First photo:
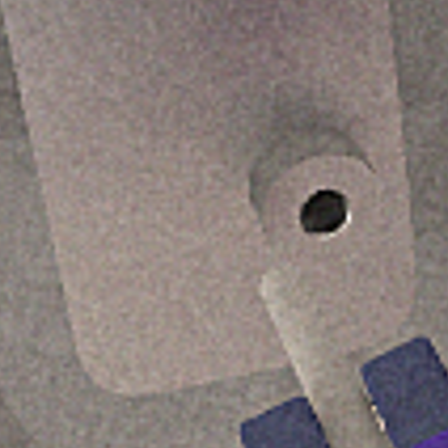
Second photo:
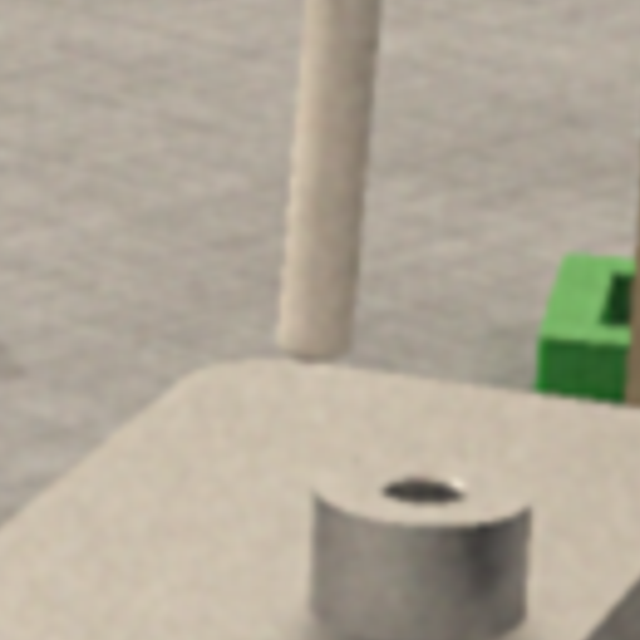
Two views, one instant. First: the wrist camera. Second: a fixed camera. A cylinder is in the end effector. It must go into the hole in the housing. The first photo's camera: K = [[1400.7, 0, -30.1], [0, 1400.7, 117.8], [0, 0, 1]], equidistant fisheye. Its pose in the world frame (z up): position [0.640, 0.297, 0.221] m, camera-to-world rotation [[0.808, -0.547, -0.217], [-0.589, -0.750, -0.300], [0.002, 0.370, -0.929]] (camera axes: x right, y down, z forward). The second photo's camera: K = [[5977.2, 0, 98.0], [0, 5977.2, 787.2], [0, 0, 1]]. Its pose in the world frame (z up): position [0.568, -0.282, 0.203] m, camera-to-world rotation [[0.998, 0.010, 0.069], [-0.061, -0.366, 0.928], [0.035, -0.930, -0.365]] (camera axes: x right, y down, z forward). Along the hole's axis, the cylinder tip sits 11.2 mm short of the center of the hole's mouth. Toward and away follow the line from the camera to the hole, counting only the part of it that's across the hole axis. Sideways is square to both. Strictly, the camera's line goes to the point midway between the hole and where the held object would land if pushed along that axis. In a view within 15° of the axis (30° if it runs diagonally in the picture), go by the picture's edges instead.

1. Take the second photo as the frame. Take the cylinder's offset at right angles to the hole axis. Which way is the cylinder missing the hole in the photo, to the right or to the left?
It's missing it to the left.

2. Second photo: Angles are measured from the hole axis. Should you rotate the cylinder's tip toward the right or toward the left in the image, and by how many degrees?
Toward the right, 1.9°

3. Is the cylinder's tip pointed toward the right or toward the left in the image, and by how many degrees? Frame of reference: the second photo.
Toward the left, 1.9°

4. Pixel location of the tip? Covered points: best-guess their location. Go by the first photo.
[280, 282]

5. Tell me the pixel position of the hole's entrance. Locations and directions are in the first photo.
[325, 213]

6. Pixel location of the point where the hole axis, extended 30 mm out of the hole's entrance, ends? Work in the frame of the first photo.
[379, 316]

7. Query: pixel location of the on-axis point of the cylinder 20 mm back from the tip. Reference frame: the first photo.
[313, 349]

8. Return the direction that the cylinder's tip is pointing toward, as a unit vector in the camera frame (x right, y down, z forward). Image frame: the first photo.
[-0.01, -0.31, 0.95]

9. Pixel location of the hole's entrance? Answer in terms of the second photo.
[423, 489]

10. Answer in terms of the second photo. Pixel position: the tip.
[313, 358]

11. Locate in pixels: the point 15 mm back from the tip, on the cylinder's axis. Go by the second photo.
[328, 184]

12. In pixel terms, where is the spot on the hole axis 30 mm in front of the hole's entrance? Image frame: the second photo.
[443, 147]

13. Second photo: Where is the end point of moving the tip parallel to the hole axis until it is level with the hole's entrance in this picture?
[307, 484]

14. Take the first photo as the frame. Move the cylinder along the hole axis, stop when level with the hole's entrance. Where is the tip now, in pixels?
[265, 245]

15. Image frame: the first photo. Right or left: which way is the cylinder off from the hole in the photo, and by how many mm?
Left, 9.9 mm

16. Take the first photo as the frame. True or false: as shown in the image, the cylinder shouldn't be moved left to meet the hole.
True
